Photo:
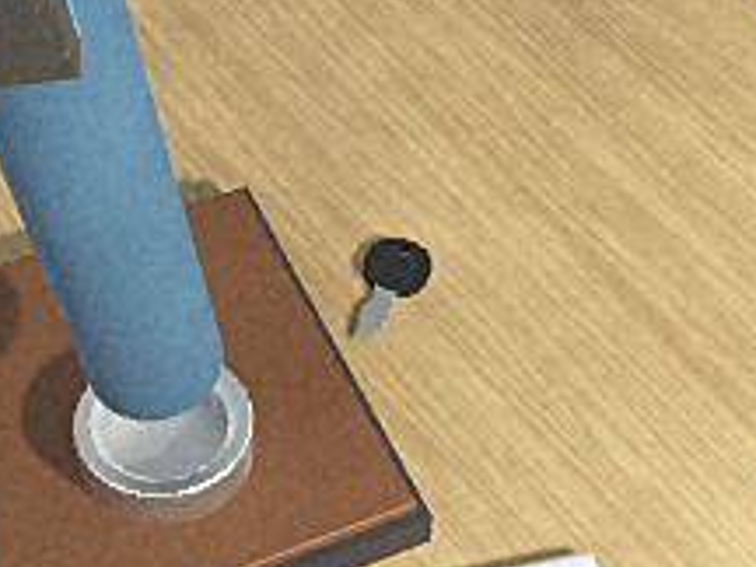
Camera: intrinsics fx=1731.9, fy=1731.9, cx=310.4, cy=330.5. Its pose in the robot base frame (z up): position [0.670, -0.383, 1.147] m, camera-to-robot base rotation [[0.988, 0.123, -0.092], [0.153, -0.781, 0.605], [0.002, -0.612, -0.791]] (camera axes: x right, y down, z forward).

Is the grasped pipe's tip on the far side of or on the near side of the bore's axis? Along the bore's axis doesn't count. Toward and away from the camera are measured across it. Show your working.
Bottom at (155, 362), bore at (163, 419)
Gap along the axis ≈ 29.4 mm
Pushed straight in, it lands at (164, 435)
Its miss has a component of 15.8 px to the near side
Scale that way ≈ 3.42 px/mm
Offset = 15.8 / 3.42 = 4.6 mm
=> near side

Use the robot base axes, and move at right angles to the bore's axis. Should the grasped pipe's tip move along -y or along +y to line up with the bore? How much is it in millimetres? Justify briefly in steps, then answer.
Move right ≈ 0.3 mm, along [0.96, 0.29, 0.00]
Move to the far side ≈ 4.6 mm, along [-0.29, 0.96, 0.00]
y: 0.3 × 0.29 + 4.6 × 0.96 = 4.5 mm
=> +y, 4.5 mm

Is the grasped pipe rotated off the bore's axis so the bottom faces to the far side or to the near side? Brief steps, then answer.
Bottom at (155, 362)
50 mm back along its center line: (110, 231)
If it were straight, that would be at (138, 215)
The difference has a component of 11.7 px to the near side
At about 3.7 px/mm, that's 11.7 / 3.7 = 3.2 mm
Its tail end leans asin(3.2 / 50) = 4° that way, so its bottom points to the far side
=> far side

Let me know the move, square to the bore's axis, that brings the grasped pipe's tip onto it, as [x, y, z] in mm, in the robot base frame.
[-1.1, 4.5, 0.0]

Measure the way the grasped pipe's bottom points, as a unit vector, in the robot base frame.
[0.10, 0.10, -0.99]

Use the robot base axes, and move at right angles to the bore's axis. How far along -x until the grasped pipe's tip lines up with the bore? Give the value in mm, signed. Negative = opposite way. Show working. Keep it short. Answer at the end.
Move right ≈ 0.3 mm, along [0.96, 0.29, 0.00]
Move to the far side ≈ 4.6 mm, along [-0.29, 0.96, 0.00]
x: 0.3 × 0.96 + 4.6 × -0.29 = -1.0 mm
=> 1.0

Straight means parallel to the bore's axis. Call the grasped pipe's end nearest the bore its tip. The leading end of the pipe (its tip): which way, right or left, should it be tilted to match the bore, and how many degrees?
Left, 7°

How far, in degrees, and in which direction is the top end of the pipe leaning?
7° to the left
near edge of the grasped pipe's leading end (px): (162, 420)
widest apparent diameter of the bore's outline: 130 px
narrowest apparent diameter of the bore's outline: 105 px
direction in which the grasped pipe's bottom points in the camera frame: [0.11, 0.54, 0.83]
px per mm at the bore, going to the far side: 3.4
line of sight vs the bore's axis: 35°
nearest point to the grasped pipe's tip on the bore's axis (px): (154, 345)
